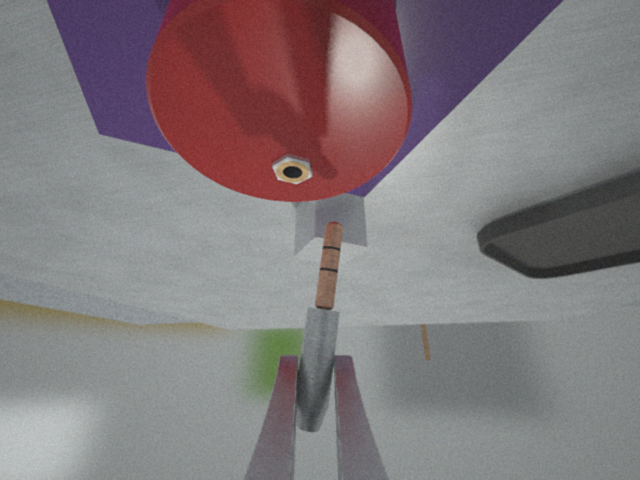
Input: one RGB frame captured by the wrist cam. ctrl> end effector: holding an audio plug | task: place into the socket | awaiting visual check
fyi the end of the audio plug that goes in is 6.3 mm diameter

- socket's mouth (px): [292, 172]
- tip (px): [334, 223]
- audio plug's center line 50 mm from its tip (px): [315, 374]
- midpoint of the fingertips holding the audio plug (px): [316, 357]
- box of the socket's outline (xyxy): [282, 165, 302, 178]
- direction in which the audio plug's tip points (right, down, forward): [0.14, -0.96, 0.23]
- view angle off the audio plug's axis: 72°
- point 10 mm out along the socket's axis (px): [291, 197]
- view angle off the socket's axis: 52°
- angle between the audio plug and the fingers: 37°
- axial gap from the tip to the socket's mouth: 13 mm
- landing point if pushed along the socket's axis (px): [334, 193]

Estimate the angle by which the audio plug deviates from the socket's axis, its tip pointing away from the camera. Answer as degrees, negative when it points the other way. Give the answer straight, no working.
-11

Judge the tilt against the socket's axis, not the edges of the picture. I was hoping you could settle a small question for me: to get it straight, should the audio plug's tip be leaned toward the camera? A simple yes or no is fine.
No

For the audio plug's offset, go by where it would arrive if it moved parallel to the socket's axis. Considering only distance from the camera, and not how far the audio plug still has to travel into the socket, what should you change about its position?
Move it closer to the camera

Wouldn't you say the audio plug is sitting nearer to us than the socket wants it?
No

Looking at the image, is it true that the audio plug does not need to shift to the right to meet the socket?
Yes

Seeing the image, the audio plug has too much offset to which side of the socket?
The right

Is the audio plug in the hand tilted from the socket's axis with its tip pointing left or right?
right
